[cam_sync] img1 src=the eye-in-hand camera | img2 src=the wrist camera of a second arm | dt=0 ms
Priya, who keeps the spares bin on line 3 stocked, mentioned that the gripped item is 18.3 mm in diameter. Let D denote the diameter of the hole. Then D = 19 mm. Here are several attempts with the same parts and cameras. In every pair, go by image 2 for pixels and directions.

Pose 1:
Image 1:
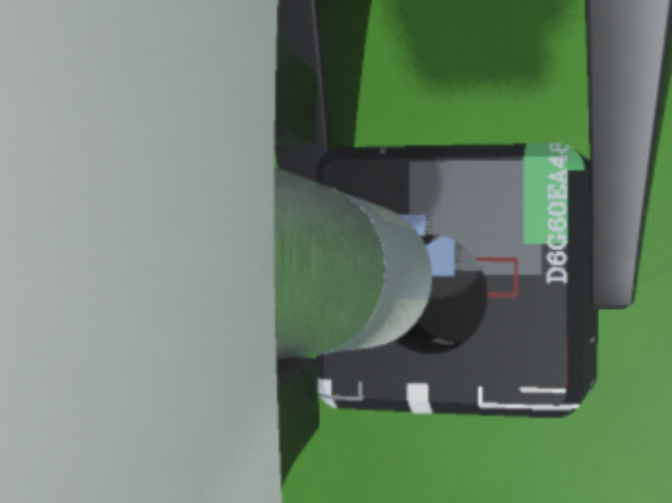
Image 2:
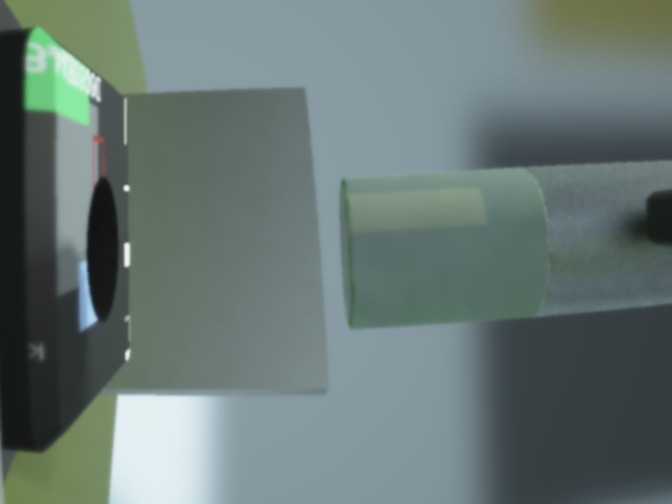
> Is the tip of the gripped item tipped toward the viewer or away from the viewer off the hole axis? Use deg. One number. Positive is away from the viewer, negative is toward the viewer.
4
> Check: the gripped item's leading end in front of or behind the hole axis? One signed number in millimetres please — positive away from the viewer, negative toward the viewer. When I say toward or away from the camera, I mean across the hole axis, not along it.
-3.9
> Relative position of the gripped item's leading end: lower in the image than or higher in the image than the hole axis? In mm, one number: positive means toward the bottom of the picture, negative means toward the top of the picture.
0.4
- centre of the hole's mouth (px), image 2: (104, 249)

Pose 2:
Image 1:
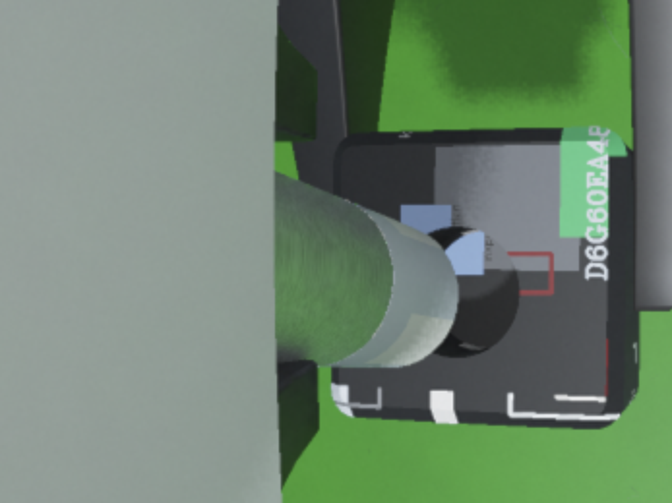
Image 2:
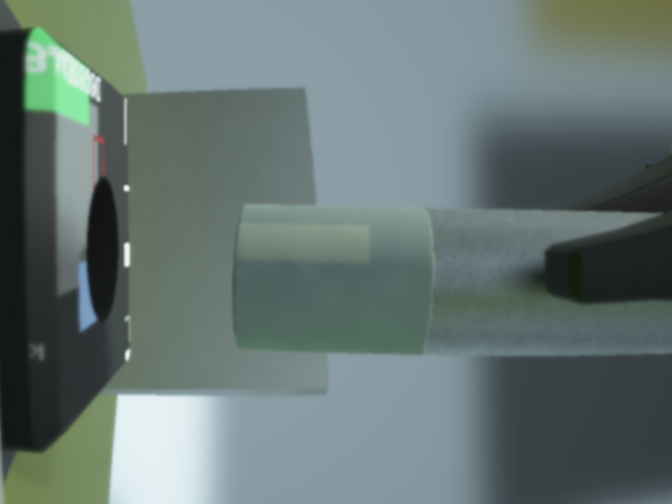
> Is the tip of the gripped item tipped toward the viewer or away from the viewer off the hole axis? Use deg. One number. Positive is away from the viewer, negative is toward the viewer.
6
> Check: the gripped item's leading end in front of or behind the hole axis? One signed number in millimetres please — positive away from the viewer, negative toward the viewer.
0.4
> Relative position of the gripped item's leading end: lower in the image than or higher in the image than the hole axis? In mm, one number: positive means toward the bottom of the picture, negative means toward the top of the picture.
3.4
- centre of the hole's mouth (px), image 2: (104, 249)
